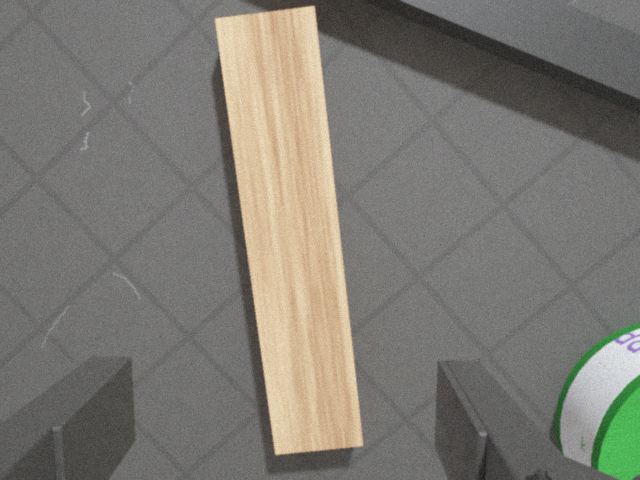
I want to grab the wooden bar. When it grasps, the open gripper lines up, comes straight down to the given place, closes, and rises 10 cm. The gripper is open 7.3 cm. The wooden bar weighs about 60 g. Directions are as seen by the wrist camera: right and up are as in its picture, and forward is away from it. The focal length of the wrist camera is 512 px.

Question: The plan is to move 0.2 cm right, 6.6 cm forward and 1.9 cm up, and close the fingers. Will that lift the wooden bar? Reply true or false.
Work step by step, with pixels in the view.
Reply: Open fingertips: (202, 293) and (399, 295)
Their height above the table: 2.0 cm
Way in: clear.
Between the pads: nothing. They close 0.2 cm short of it.
Answer: false

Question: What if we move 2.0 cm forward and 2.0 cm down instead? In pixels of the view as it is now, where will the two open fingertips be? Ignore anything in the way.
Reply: (159, 446) and (419, 450)

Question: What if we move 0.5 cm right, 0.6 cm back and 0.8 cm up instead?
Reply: (146, 371) and (464, 374)

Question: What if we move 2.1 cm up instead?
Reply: (134, 312) and (436, 315)
